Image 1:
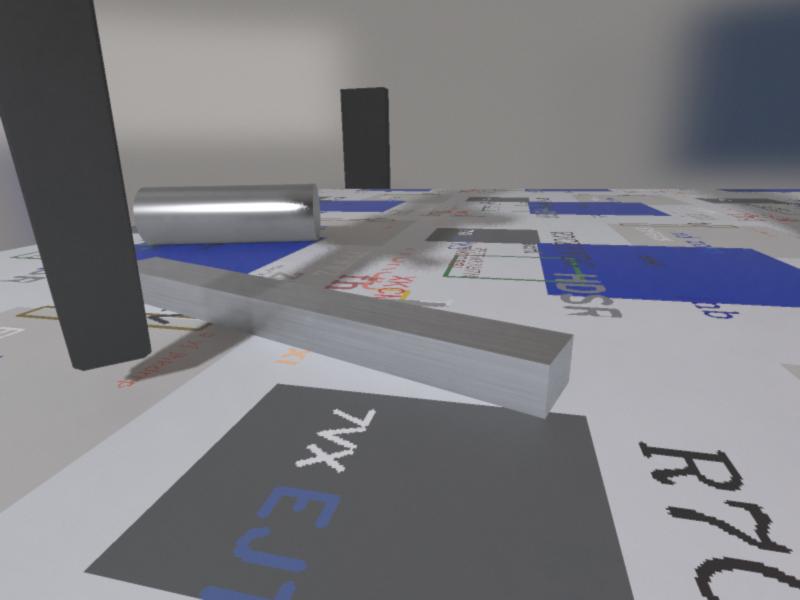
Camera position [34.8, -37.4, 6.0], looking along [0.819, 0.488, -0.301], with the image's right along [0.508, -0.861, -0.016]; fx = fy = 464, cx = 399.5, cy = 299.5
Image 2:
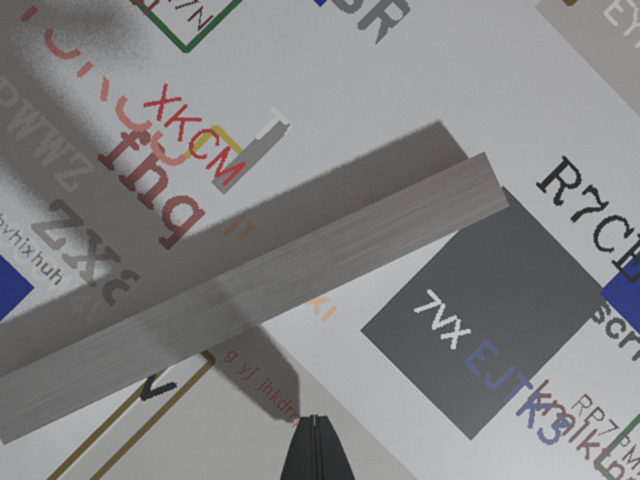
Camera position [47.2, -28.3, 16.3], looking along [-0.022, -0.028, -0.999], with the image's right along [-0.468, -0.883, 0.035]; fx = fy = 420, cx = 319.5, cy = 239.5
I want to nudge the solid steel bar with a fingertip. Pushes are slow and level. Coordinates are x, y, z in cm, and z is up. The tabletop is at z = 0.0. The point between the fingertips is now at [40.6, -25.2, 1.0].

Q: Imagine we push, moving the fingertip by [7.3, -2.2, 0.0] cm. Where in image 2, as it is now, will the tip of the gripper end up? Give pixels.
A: [273, 233]

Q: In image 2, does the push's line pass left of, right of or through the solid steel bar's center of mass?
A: Right of it

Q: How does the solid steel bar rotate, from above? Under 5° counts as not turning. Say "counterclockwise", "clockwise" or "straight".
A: counterclockwise
